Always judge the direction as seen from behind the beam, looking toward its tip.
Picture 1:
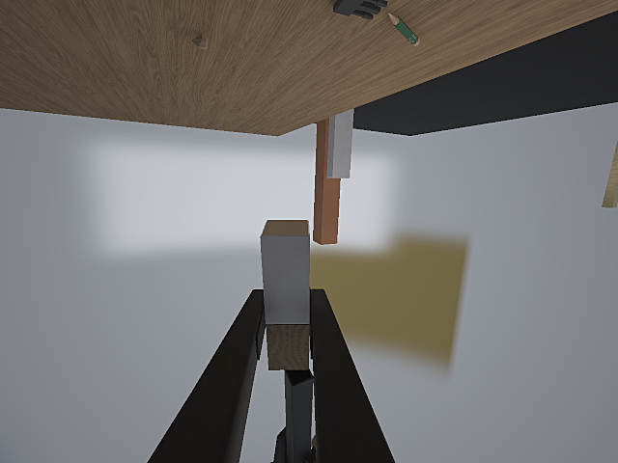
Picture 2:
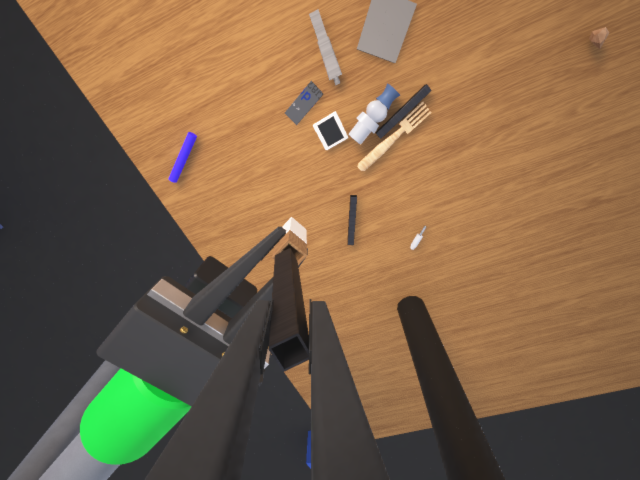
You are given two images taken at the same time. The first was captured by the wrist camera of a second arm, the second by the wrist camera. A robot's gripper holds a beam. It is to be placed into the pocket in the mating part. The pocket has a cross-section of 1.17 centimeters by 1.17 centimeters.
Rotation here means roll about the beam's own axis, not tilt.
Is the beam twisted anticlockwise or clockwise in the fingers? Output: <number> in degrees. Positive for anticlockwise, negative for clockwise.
27
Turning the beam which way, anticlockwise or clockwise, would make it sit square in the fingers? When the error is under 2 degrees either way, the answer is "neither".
clockwise
